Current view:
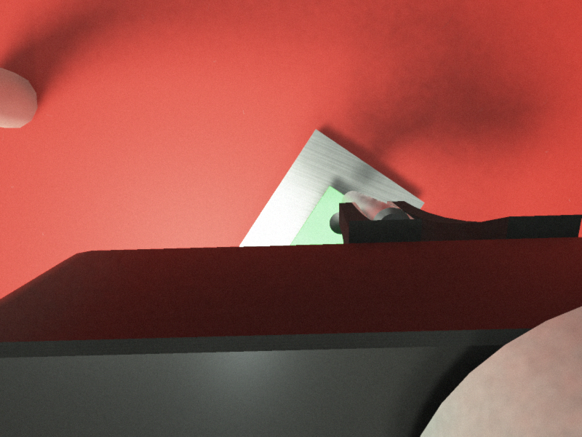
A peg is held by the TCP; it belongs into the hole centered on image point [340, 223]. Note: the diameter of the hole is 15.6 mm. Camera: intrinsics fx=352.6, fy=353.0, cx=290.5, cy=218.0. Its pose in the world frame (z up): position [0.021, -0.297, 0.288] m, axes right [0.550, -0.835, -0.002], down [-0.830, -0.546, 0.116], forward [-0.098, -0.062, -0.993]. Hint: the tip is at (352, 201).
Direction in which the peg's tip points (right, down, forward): [0.03, -0.14, 0.99]
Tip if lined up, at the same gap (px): (347, 229)
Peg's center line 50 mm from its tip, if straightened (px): (371, 209)
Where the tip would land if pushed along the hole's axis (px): (345, 198)
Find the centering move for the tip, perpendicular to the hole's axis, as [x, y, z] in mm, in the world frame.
[-15.2, -6.8, 0.0]
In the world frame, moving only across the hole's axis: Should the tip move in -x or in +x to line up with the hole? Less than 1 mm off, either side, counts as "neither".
-x
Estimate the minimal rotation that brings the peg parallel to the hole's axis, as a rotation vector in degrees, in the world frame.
[0, 2, 0]
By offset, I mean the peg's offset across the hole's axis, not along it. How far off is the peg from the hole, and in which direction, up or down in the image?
16 mm up
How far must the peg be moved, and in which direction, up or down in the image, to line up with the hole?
16 mm down
